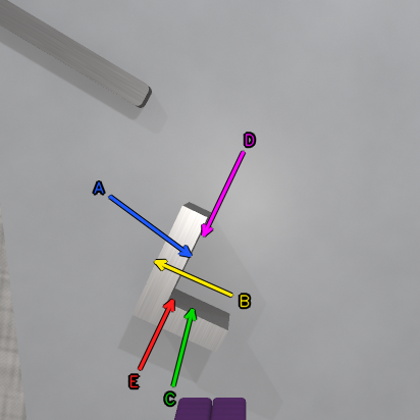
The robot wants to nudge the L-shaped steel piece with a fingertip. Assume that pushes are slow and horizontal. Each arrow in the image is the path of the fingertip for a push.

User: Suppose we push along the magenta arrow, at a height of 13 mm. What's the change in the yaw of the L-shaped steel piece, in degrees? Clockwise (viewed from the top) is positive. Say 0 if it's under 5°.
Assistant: 0
